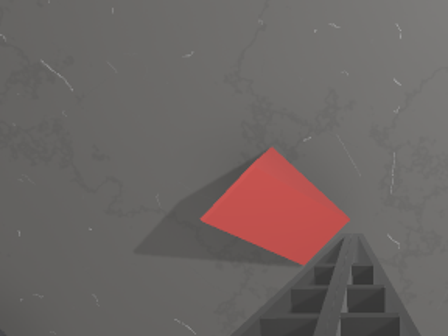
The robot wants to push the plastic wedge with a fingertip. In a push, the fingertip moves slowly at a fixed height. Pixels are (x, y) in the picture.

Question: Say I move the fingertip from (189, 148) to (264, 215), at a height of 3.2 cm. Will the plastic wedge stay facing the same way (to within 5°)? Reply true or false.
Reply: true
